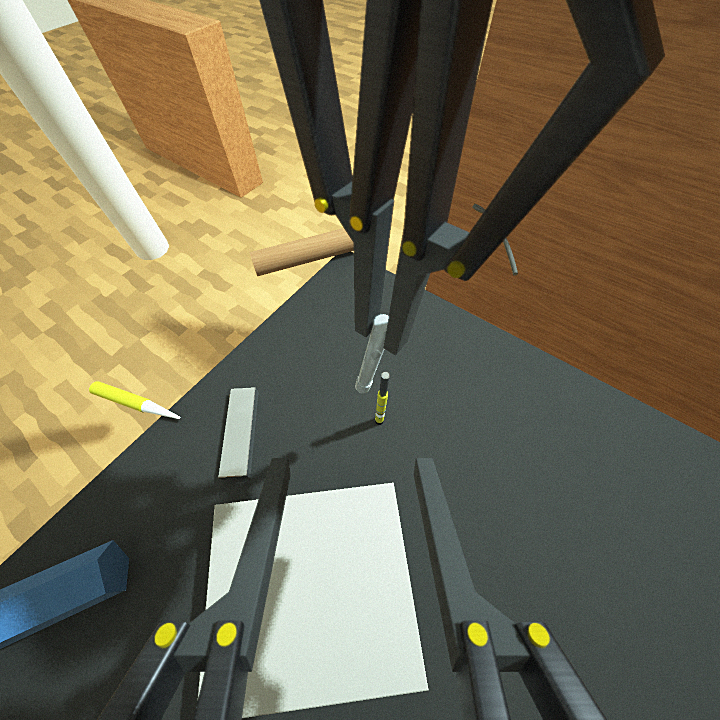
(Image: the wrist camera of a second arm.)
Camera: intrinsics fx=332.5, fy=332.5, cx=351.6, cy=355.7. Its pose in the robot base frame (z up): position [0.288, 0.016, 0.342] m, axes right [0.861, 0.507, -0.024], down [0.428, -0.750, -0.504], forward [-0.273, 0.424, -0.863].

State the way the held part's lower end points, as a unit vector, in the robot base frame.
[-0.14, 0.03, -0.99]

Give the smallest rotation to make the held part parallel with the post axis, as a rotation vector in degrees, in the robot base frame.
[-2, -8, 0]

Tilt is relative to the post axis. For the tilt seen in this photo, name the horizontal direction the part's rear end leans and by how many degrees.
Right, 7°

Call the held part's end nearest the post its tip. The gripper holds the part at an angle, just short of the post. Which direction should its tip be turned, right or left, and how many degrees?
Right, 7 degrees

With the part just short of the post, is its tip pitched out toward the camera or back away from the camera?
Back away from the camera

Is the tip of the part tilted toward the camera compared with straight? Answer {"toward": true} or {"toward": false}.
{"toward": false}

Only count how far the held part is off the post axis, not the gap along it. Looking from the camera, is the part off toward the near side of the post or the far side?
Near side

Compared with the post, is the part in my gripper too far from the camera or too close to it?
It's too close to the camera.

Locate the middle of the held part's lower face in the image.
(362, 386)

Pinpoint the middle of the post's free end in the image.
(385, 374)

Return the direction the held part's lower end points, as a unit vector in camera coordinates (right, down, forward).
[-0.08, 0.42, 0.90]

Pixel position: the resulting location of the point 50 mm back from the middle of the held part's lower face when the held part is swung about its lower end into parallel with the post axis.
(362, 346)

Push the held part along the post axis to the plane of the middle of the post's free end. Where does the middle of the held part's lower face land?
(362, 387)
